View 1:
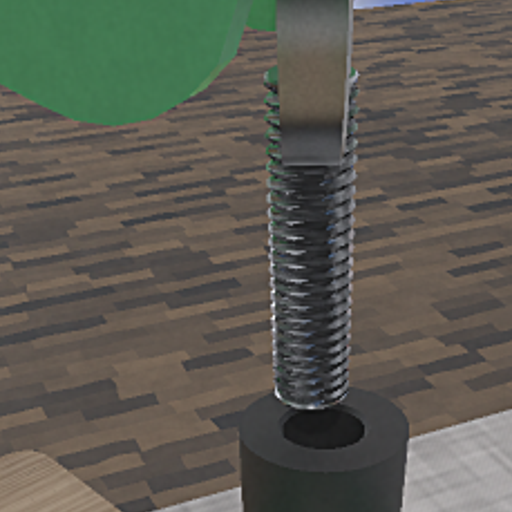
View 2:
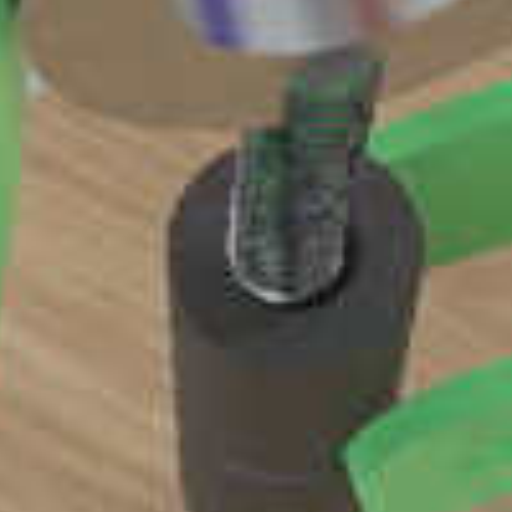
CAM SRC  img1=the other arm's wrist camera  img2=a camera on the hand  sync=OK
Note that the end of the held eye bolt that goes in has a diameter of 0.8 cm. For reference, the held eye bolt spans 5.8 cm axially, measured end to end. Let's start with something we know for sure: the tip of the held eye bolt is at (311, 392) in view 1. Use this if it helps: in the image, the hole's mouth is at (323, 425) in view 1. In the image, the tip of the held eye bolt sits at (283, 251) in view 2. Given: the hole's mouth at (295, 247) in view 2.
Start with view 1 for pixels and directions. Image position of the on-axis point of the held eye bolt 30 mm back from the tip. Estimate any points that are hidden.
(311, 59)

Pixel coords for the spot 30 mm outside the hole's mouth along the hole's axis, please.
(331, 102)

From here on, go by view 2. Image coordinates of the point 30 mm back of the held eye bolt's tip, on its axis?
(323, 21)

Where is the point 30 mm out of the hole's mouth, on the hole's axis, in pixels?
(310, 24)

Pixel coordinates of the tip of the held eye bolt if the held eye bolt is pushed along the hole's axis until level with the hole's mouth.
(282, 269)

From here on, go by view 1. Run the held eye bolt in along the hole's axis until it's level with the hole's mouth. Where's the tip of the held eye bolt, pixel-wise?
(310, 418)

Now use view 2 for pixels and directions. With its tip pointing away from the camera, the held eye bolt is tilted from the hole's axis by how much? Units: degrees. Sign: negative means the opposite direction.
0

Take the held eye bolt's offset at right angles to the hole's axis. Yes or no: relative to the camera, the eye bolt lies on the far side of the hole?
No

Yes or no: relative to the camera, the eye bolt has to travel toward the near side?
No

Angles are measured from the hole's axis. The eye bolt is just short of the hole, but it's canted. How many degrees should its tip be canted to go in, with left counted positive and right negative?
-3°

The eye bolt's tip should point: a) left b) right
b
